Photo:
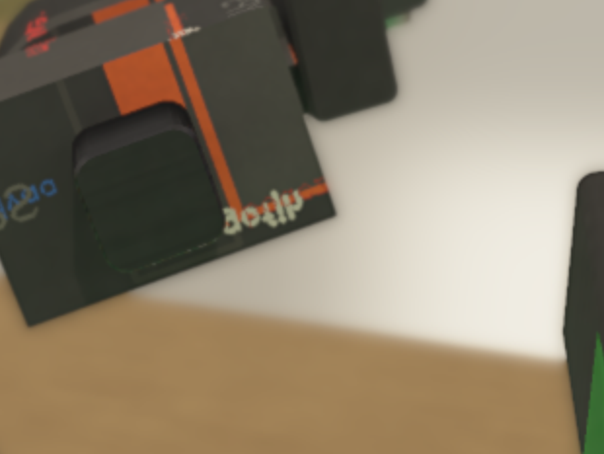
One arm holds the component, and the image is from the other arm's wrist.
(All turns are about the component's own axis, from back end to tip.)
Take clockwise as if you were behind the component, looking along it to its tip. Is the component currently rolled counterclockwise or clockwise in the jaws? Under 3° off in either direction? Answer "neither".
clockwise
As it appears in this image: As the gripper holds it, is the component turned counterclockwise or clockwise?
counterclockwise
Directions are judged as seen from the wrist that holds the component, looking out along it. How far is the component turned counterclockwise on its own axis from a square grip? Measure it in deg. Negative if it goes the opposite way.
-6
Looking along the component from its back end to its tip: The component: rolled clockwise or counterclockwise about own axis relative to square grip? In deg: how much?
6° clockwise
